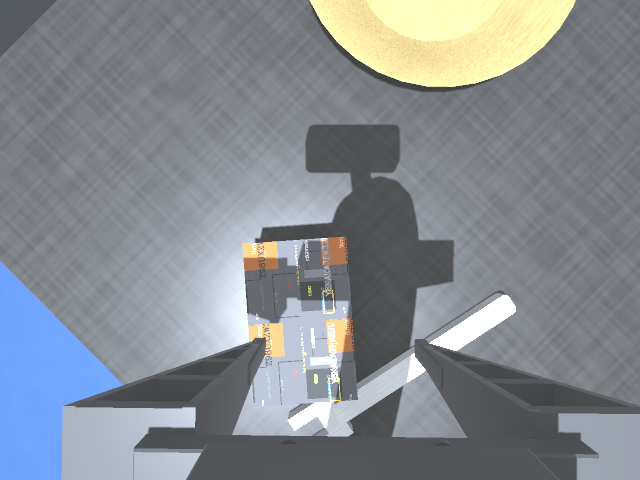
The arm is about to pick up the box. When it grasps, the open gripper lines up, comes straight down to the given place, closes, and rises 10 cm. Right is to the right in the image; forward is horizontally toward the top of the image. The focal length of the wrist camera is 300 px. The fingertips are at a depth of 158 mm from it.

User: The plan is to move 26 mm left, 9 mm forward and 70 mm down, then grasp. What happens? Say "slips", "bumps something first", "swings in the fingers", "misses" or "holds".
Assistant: holds
